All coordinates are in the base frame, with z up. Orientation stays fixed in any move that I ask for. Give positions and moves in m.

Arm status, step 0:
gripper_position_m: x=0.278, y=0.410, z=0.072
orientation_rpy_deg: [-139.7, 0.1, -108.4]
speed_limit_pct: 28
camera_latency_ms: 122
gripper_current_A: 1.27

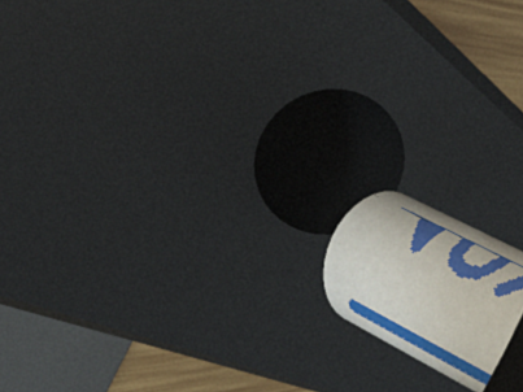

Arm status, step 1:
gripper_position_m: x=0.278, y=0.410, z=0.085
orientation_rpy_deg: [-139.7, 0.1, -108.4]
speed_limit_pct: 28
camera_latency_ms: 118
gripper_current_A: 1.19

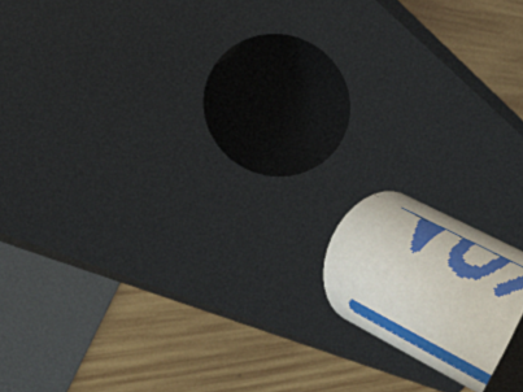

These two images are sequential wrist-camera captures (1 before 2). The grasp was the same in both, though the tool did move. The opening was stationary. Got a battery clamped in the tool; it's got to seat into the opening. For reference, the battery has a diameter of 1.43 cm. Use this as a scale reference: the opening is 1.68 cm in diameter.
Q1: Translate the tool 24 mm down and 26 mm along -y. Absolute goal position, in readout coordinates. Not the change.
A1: x=0.278, y=0.384, z=0.061
